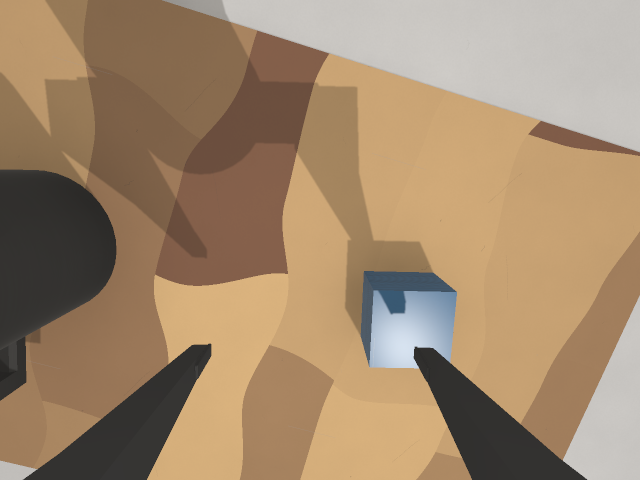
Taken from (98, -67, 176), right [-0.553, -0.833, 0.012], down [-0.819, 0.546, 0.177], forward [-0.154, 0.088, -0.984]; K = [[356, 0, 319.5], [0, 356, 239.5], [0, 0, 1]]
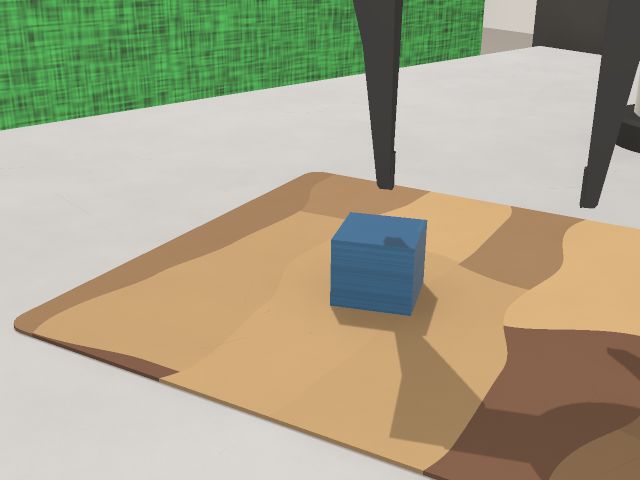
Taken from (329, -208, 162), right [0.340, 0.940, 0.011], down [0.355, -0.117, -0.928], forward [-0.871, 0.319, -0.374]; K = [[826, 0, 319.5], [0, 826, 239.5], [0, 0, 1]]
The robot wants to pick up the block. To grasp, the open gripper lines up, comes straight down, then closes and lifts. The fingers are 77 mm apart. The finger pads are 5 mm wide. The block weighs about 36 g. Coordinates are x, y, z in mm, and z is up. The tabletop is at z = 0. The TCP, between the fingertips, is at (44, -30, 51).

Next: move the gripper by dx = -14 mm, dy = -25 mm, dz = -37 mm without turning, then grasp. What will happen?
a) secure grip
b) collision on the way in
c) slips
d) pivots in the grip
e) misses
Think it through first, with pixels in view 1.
Open fingertips: (293, 308) and (452, 310)
Their height above the table: 13 mm
Way in: clear.
The fingers overlap it by 18 mm from their tips.
Width at the pads: 35 mm
Once gripped, the pads press on it head-on.
Weight: about 36 g
Center of mass: (403, 316), 3 mm horizontally from the middle of where it's gripped
The pads can hold that.
Answer: a
